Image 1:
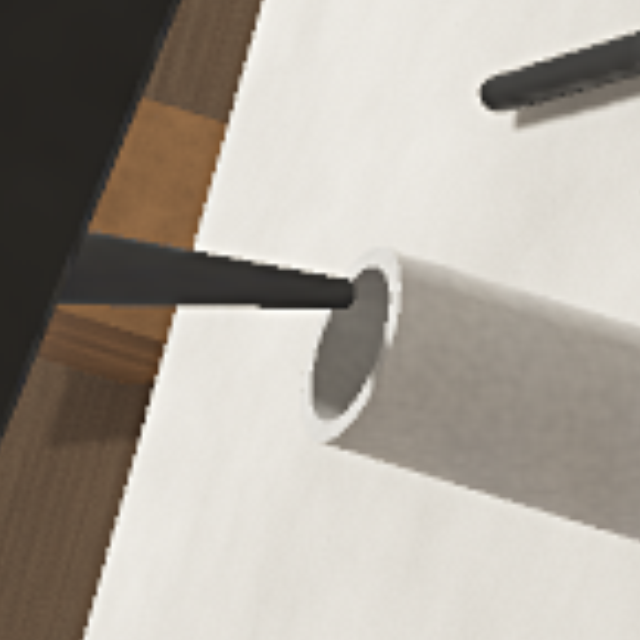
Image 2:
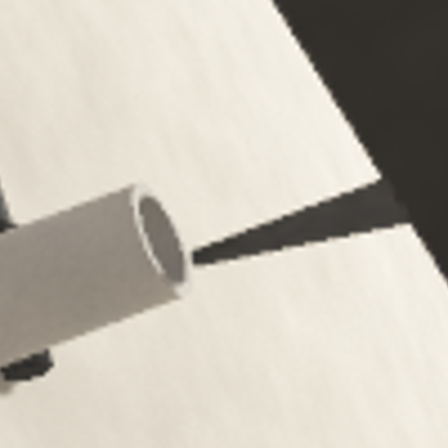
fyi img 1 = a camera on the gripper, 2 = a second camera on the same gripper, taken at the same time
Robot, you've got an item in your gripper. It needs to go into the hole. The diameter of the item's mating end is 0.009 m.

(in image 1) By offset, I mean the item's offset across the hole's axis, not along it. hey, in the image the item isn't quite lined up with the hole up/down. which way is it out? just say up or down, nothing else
up

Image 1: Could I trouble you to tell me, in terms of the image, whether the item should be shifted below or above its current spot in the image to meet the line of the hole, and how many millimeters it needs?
Below, 2.8 mm

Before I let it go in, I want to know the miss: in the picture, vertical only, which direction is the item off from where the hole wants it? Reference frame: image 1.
Up

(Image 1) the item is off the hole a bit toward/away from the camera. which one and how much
toward, 1.6 mm

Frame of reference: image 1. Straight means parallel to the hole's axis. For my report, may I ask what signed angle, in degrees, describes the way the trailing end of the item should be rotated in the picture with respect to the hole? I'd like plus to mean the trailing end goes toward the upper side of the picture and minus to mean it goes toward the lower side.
+11°

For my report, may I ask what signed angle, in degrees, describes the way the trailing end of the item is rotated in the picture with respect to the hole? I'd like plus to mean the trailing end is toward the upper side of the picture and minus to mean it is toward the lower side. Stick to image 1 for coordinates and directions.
-11°

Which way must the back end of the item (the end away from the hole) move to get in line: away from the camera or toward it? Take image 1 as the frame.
Away from the camera

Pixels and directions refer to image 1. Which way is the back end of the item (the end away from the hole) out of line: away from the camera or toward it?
Toward it

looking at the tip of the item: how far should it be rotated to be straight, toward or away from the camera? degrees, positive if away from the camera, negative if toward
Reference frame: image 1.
-13°
